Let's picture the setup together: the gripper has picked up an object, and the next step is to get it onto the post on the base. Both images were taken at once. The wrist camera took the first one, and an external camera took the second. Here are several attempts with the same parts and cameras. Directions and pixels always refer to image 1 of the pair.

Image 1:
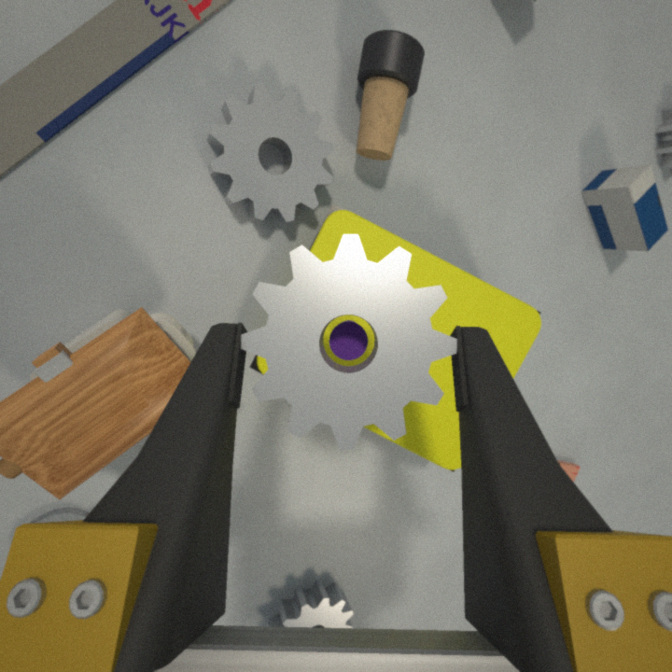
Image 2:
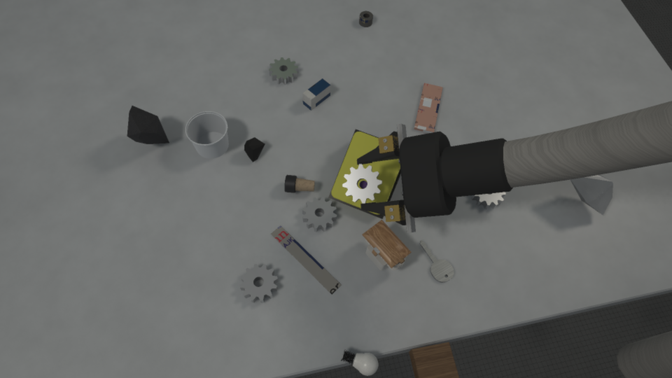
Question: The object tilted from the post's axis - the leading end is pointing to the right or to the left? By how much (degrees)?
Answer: 0 deg
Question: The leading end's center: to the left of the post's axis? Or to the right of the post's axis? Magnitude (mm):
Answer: 0.1 mm right
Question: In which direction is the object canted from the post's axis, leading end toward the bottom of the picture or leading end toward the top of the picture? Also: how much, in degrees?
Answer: 0 deg
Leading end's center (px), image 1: (348, 340)
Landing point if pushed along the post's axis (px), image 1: (348, 339)

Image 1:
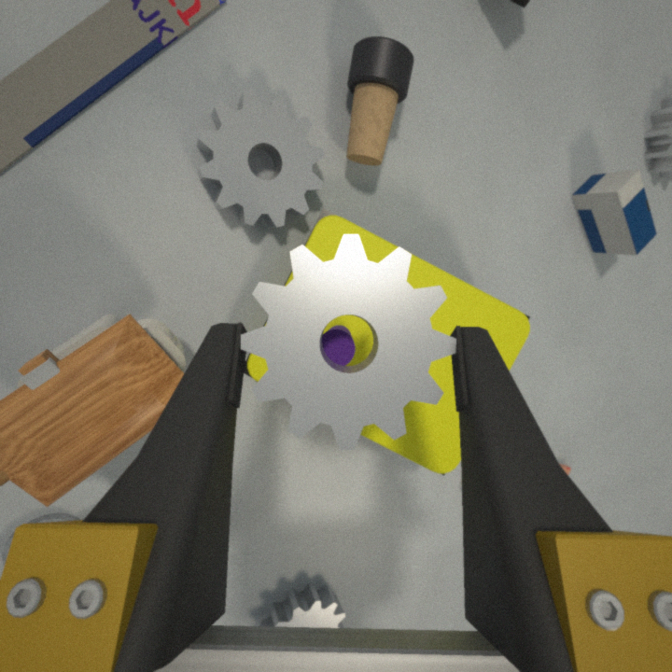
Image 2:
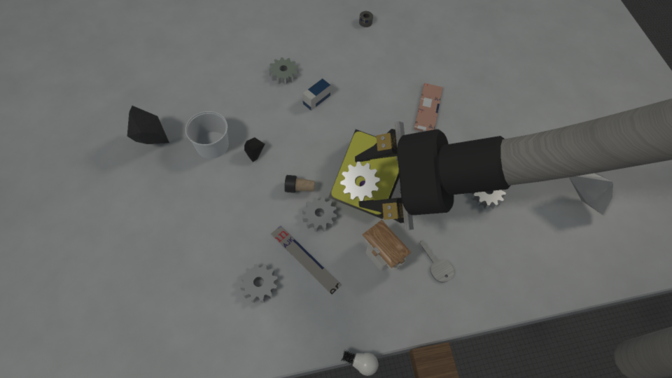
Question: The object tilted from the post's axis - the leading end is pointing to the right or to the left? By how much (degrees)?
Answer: 1 deg left
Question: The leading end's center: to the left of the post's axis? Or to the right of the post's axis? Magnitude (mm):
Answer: 2.9 mm right
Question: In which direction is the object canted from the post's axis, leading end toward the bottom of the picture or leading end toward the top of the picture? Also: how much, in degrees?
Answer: 0 deg
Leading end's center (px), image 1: (347, 340)
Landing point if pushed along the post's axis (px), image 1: (347, 339)

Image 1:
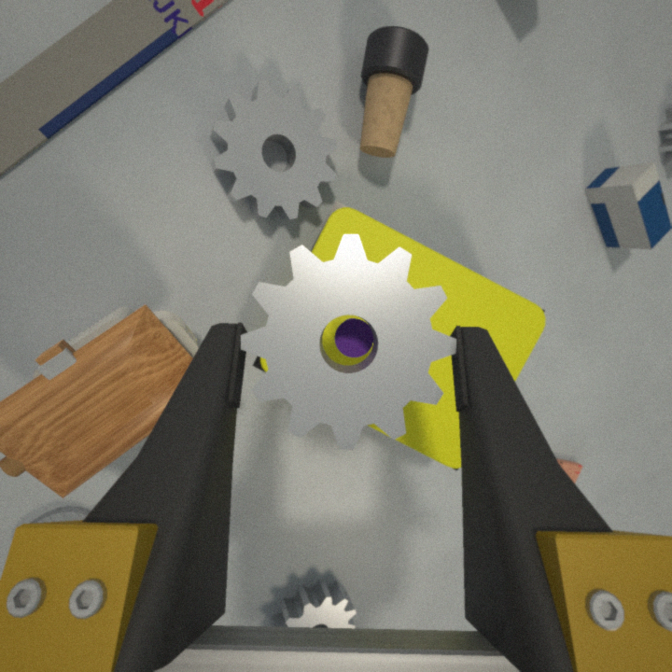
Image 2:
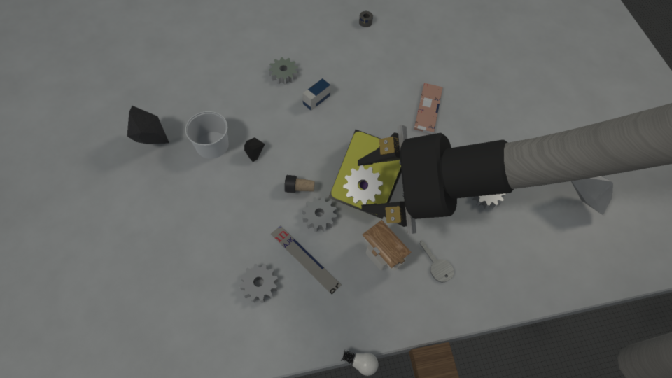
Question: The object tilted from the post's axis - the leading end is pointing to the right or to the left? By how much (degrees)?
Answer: 1 deg left
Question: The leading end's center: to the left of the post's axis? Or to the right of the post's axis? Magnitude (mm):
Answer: 1.5 mm left
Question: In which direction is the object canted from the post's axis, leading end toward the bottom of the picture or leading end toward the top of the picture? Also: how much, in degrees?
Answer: 1 deg up
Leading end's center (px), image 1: (347, 340)
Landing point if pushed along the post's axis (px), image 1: (347, 339)

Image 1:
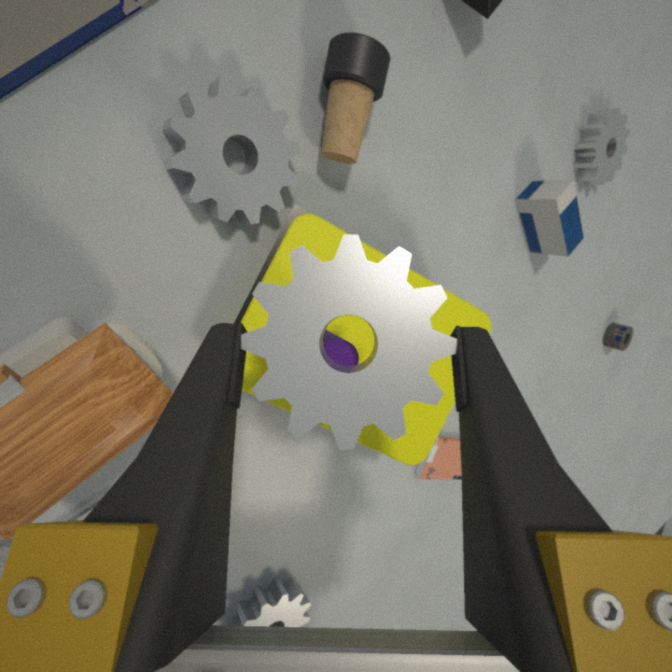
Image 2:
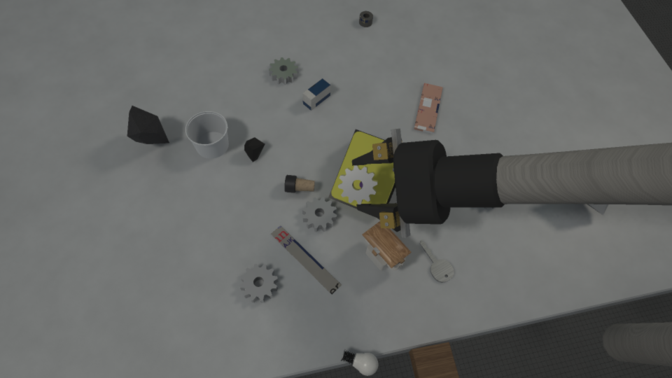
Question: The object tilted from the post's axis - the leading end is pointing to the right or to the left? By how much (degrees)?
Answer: 11 deg right
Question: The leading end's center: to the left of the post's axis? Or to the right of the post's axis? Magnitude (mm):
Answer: 1.3 mm right
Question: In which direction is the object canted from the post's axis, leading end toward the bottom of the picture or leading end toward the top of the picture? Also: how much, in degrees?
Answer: 3 deg down
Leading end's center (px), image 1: (348, 340)
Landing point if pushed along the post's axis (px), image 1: (345, 338)

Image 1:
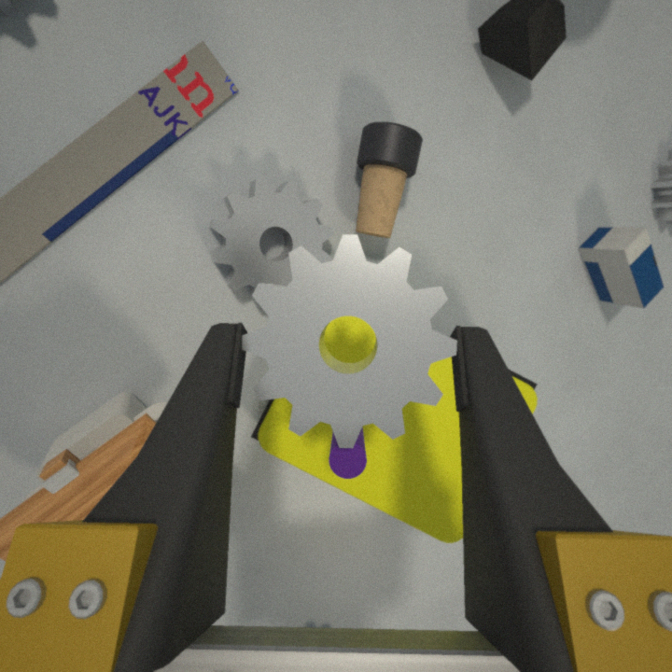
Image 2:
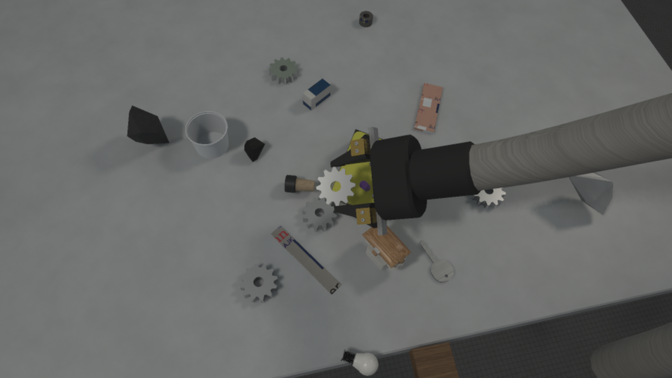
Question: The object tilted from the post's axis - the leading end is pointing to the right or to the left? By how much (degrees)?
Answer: 2 deg right
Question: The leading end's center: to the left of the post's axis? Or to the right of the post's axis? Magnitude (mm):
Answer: 0.5 mm right
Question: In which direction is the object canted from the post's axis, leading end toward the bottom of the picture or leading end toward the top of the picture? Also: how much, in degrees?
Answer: 4 deg up
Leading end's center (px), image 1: (350, 338)
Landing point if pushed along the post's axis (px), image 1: (349, 337)
